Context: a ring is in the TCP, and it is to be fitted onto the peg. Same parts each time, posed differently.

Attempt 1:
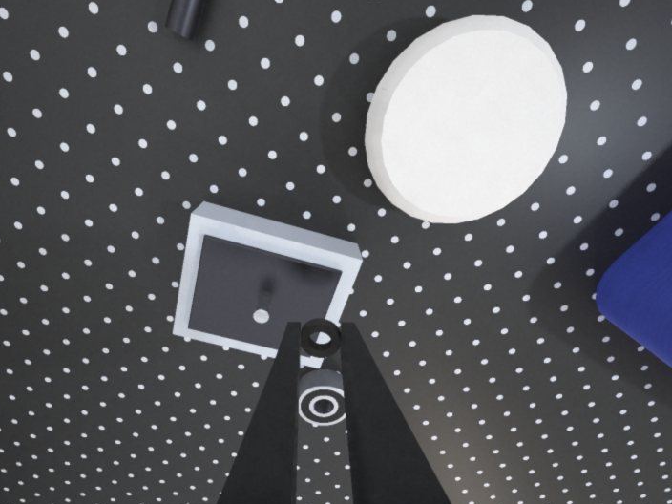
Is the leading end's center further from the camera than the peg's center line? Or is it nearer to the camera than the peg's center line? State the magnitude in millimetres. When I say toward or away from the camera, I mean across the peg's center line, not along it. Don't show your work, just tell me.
2.2 mm nearer
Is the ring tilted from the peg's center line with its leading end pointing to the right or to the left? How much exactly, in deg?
6° right
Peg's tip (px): [261, 316]
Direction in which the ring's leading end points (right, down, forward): [0.13, -0.42, 0.90]

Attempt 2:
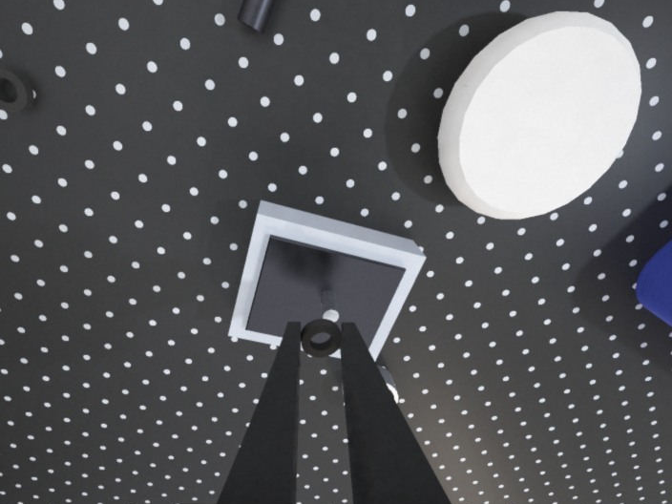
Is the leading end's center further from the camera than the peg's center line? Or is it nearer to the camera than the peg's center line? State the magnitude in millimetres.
0.7 mm nearer
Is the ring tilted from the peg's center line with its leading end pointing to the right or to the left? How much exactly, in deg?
3° left
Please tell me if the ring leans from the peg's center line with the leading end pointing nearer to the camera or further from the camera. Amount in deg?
2° nearer
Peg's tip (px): [330, 316]
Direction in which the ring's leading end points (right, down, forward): [-0.10, -0.47, 0.88]

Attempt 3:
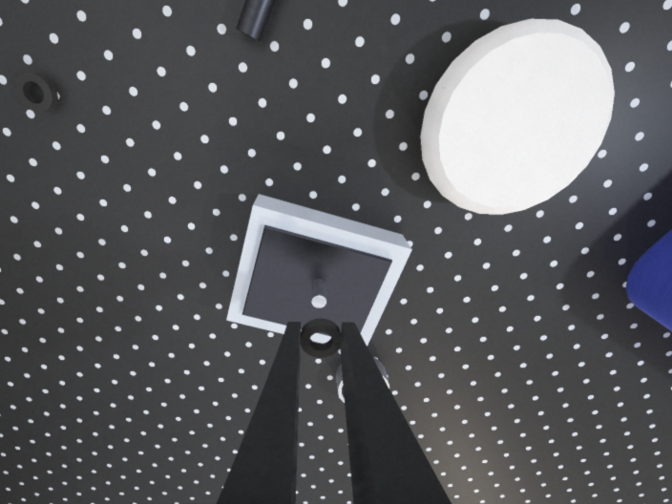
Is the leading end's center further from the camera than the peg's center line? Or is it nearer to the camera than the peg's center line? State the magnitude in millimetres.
0.0 mm
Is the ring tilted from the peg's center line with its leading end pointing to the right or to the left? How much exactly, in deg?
0°
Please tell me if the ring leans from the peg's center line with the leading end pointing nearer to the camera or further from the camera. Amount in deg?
0°
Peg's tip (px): [319, 301]
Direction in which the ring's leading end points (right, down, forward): [0.02, -0.43, 0.90]
